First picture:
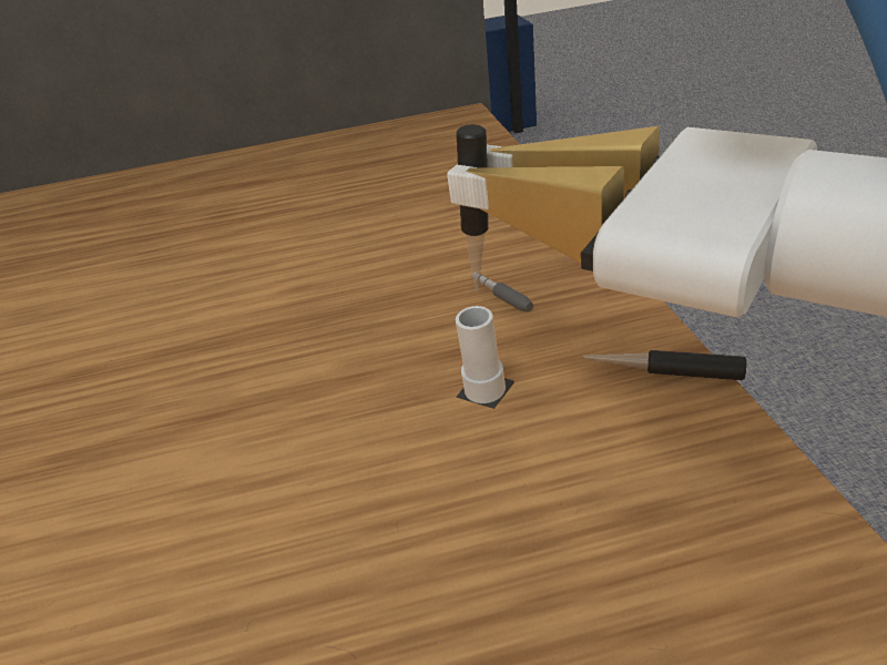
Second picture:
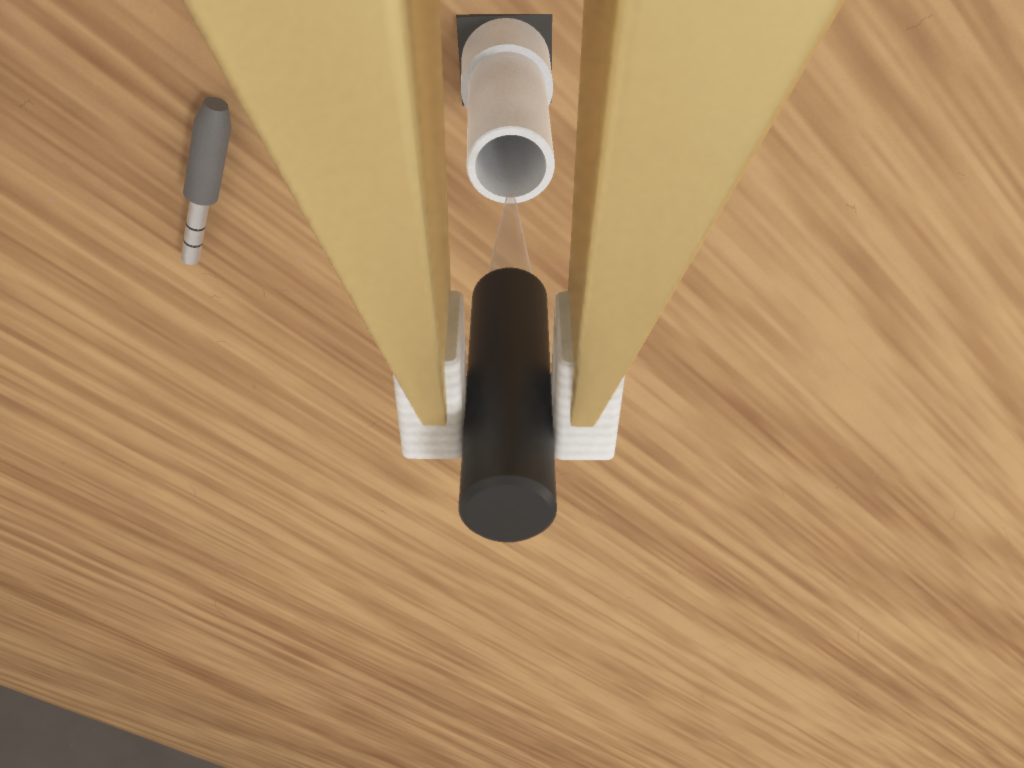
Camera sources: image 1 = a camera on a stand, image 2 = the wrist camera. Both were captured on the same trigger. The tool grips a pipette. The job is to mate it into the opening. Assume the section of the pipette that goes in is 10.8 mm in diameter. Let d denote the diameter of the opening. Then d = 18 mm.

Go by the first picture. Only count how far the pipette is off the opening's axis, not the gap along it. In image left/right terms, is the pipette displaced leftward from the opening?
No
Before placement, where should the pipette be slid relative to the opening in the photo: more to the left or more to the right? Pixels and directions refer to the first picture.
It should be slid more to the left.
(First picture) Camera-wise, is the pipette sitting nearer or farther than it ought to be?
nearer
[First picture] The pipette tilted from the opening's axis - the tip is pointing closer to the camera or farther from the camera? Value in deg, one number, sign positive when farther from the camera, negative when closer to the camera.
1
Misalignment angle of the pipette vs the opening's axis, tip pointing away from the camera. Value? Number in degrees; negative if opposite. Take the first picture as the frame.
1
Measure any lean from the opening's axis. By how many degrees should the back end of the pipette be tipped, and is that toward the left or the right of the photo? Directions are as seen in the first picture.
5°, toward the left.
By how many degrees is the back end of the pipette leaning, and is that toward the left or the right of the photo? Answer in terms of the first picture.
5°, toward the right.
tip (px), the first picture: (477, 289)
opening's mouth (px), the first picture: (473, 317)
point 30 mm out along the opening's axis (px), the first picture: (467, 275)
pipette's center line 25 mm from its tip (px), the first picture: (475, 253)
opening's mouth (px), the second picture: (510, 167)
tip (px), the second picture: (510, 197)
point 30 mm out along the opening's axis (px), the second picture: (514, 237)
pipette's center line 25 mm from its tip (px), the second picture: (510, 255)
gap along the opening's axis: 20.8 mm
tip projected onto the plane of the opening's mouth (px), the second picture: (508, 150)
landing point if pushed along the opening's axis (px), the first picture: (481, 318)
